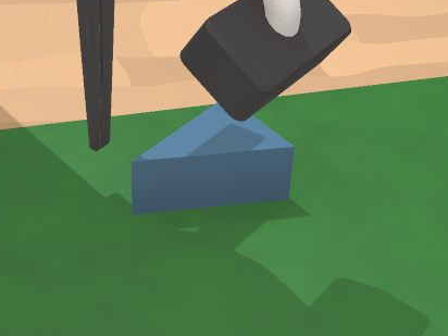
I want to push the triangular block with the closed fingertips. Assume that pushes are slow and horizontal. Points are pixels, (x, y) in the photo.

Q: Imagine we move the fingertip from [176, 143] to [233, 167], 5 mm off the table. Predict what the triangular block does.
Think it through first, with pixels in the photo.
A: In the photo, it goes mostly right.
The center of mass is at [217, 159]. Projected to the push's height, it's at [216, 176].
The push's line passes above the center of mass.
Pushing right, above the center of mass, turns it clockwise.
Answer: It slides, and turns clockwise by about 25° (seen from above).
